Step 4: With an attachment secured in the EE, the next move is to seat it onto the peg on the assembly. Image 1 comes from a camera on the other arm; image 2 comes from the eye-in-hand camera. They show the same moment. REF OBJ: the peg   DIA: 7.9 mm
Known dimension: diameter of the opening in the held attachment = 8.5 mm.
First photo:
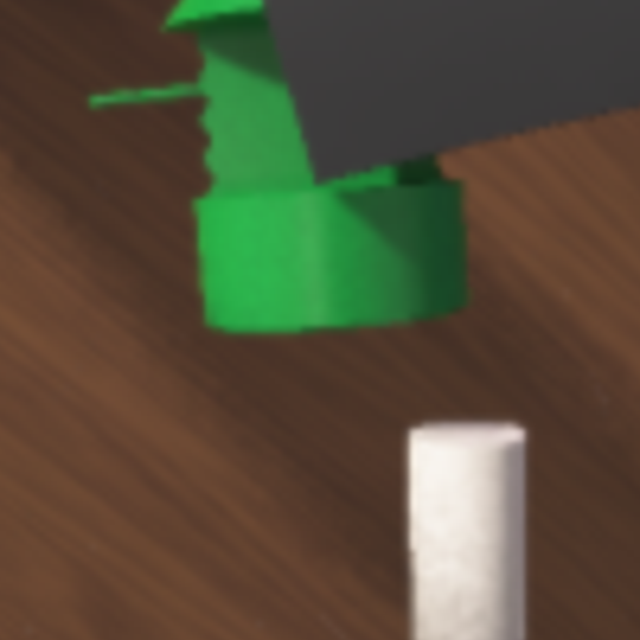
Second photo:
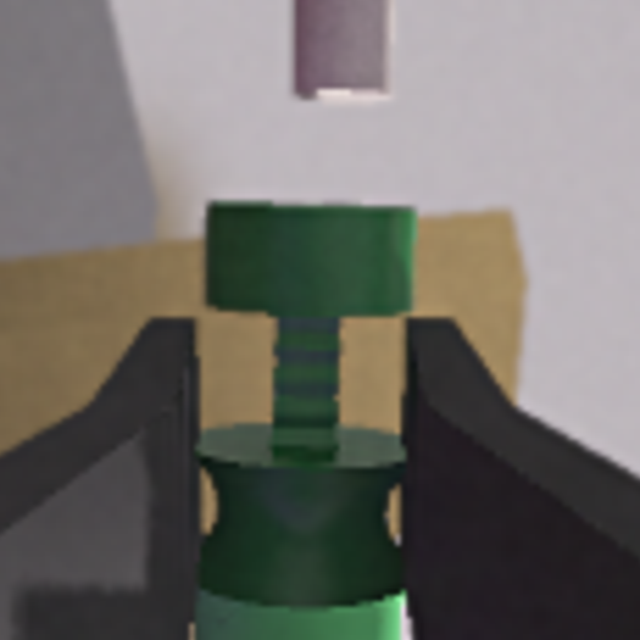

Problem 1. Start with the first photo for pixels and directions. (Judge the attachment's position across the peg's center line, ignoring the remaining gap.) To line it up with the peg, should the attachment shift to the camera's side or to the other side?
the camera's side
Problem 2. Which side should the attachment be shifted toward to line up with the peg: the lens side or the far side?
the lens side
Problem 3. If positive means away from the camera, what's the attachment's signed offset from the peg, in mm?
+2.4 mm
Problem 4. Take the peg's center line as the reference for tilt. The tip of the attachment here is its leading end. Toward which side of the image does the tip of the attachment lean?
Right
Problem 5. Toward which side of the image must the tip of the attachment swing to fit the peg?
Left
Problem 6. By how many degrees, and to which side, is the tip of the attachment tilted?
3° to the right
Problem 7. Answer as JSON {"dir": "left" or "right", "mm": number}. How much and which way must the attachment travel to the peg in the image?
{"dir": "right", "mm": 8.7}
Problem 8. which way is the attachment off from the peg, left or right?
left
